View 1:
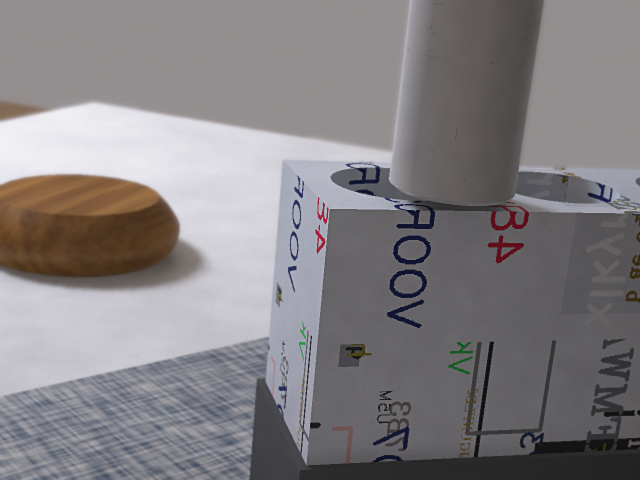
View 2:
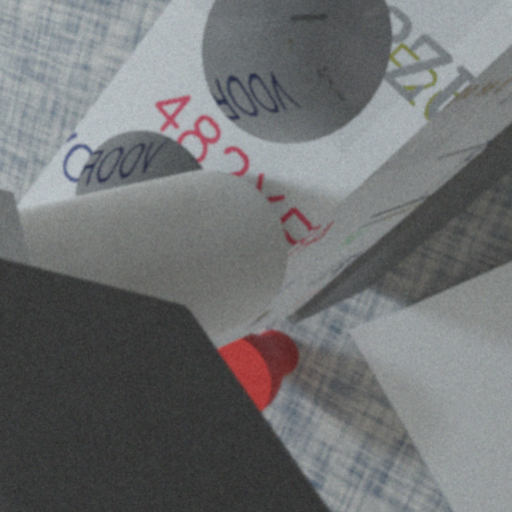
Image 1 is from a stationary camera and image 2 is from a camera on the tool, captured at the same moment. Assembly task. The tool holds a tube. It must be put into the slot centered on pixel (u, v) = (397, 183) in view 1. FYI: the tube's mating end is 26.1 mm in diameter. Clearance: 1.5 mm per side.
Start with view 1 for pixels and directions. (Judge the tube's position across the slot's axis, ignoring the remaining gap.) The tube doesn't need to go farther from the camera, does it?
Yes, it does.
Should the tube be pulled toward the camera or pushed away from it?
pushed
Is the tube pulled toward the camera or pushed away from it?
pulled
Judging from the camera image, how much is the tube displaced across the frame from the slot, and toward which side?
11.5 mm toward the right
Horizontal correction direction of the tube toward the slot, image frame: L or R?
L
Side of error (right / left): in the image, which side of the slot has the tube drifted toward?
Right
